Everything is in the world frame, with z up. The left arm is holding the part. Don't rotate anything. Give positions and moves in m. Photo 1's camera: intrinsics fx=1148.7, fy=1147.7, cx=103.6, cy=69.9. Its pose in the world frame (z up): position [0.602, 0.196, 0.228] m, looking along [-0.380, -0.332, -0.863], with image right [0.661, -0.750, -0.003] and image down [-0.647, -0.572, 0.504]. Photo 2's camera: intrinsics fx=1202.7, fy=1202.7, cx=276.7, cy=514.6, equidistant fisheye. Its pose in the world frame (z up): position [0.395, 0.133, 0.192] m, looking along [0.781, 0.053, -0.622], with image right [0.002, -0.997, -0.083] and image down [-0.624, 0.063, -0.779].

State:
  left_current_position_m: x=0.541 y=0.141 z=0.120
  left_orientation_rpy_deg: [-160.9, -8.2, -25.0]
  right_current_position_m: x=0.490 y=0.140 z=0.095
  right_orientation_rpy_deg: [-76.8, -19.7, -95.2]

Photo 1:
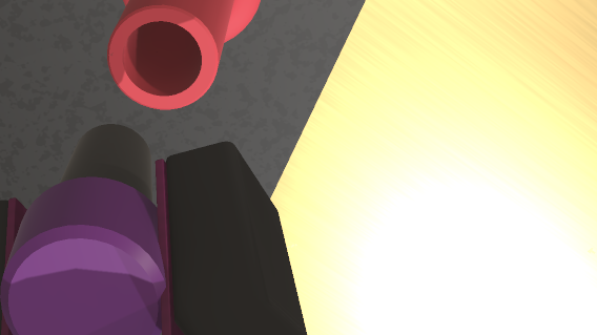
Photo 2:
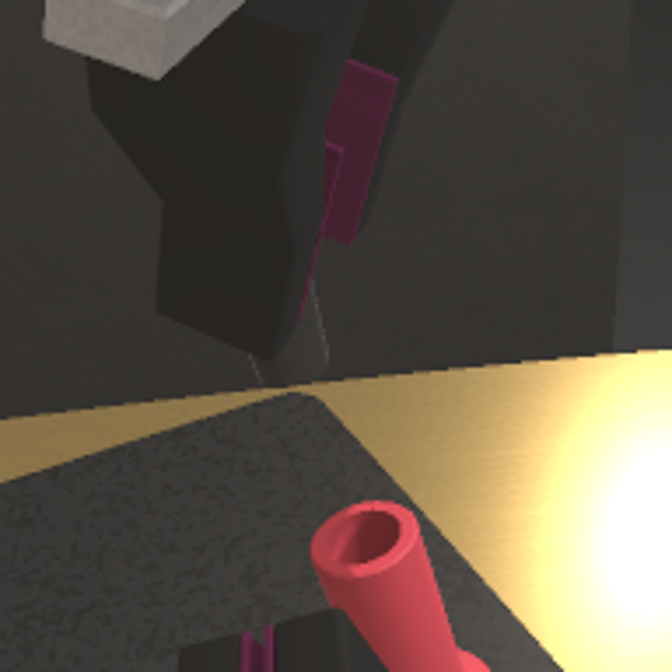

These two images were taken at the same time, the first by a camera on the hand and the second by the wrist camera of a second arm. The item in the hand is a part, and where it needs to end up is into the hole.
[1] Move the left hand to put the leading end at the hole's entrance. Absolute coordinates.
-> x=0.543 y=0.133 z=0.087
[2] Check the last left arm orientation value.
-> [-160.9, -8.2, -25.0]
